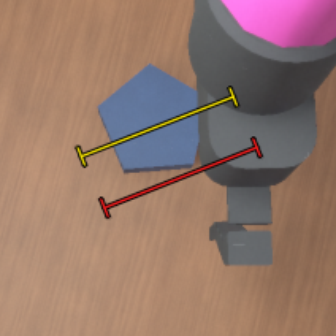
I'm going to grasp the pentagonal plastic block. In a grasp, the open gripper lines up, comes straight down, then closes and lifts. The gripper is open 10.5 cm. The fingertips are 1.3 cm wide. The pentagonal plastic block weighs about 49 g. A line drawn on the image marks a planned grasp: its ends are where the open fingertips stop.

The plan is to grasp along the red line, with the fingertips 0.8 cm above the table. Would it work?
No
